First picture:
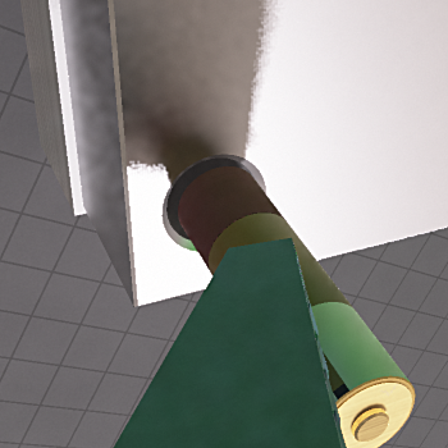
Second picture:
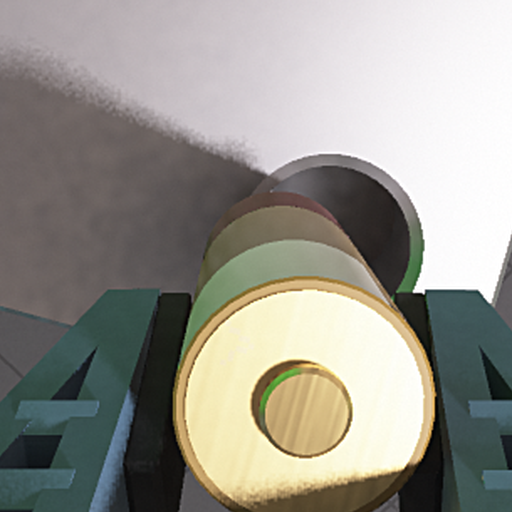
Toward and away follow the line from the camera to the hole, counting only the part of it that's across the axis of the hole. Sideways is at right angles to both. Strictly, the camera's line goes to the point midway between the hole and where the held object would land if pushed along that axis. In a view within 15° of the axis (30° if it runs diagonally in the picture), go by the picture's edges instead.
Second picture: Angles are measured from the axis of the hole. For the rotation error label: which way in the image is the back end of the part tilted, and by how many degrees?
Right, 5°

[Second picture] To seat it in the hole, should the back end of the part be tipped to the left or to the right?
left

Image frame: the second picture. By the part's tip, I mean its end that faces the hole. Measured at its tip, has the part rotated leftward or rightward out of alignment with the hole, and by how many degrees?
Leftward, 5°

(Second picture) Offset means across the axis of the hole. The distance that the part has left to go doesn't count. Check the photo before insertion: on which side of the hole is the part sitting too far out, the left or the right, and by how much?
The left, 5.1 mm

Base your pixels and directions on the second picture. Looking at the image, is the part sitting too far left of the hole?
Yes

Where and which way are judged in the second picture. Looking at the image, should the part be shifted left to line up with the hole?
No

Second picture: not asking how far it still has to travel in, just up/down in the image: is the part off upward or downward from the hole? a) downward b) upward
a
